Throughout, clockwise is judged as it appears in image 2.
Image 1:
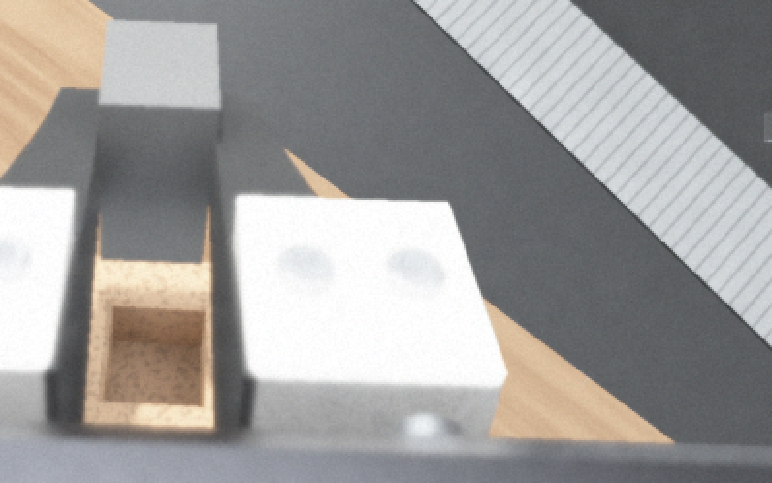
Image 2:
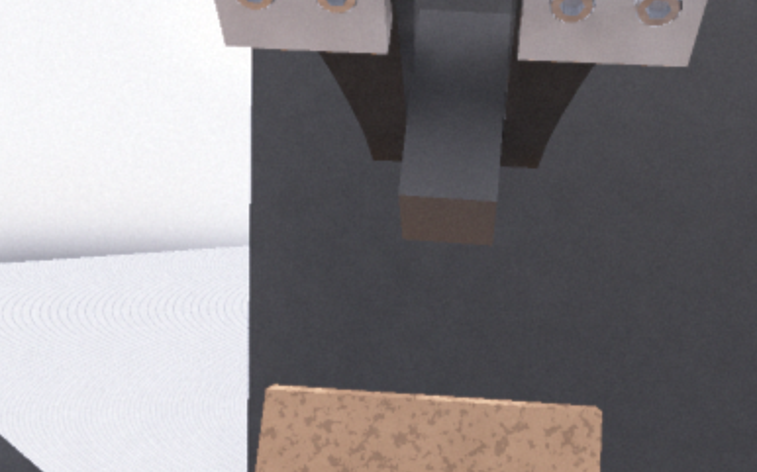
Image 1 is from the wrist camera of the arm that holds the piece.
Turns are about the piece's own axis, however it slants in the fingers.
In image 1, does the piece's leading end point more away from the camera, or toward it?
away

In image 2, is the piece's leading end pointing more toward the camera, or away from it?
toward
